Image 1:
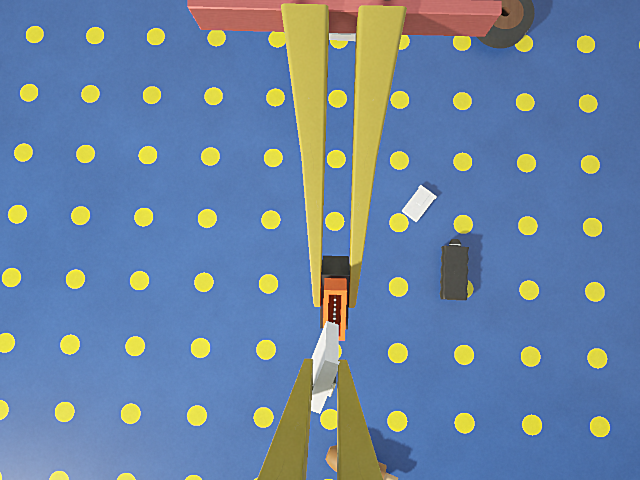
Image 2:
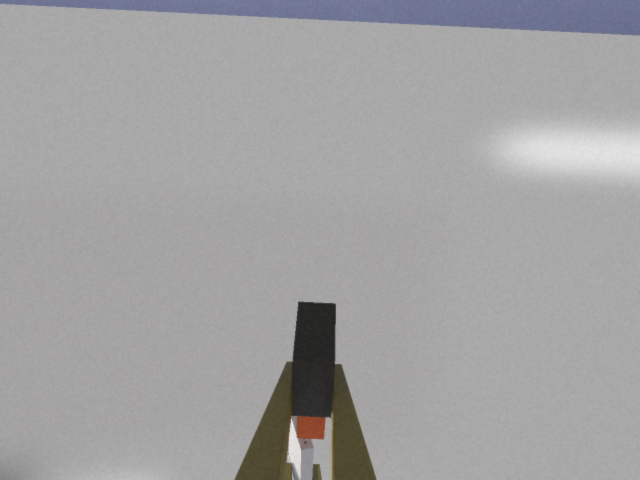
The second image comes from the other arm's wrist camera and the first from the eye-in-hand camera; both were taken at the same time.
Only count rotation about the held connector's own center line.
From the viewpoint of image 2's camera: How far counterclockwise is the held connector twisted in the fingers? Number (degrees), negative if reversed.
18

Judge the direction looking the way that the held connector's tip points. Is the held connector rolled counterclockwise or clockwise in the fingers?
Clockwise
